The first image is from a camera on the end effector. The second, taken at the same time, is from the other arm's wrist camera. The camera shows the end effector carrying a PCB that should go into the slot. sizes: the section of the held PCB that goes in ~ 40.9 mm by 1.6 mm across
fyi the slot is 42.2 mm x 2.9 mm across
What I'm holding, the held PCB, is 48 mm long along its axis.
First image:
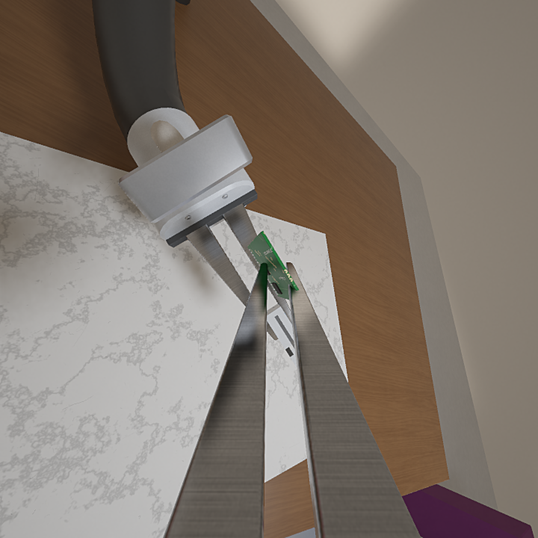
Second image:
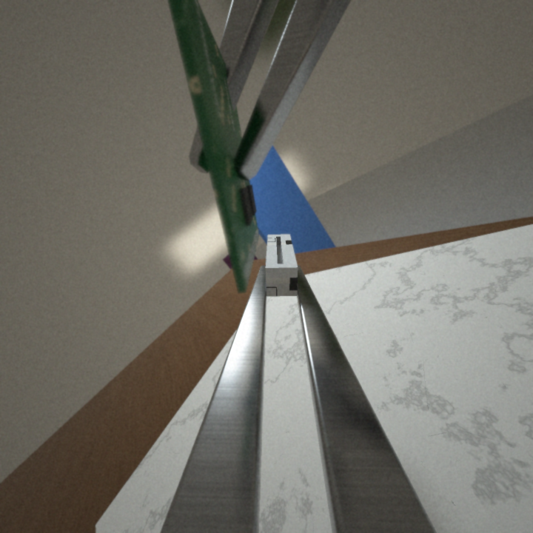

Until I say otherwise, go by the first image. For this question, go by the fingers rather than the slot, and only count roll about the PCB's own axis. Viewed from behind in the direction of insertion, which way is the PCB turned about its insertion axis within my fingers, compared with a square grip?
Anticlockwise
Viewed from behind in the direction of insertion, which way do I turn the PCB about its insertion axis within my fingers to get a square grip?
Clockwise
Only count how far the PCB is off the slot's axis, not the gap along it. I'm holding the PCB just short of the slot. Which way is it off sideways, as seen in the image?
Left.
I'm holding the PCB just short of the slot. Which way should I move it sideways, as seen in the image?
Right.
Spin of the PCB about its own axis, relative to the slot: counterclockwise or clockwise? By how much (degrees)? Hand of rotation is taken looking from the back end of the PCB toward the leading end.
0°
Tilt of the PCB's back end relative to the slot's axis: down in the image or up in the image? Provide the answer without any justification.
up
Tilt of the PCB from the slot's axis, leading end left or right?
left
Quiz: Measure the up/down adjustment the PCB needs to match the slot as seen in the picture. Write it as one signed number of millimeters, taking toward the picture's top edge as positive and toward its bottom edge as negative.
-53.4 mm
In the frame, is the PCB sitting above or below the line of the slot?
Above
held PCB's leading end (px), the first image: [263, 271]
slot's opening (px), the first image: [289, 338]
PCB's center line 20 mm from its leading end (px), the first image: [270, 270]
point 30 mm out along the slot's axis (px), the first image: [299, 352]
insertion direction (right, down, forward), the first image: [-0.11, 0.03, 0.99]
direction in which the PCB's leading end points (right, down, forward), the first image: [-0.23, 0.06, 0.97]
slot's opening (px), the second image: [279, 247]
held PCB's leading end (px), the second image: [252, 256]
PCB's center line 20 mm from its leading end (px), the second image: [237, 183]
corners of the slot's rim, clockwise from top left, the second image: [276, 236], [280, 236], [283, 263], [277, 263]
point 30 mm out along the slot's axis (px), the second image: [278, 193]
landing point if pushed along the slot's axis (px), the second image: [256, 312]
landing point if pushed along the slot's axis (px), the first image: [261, 271]
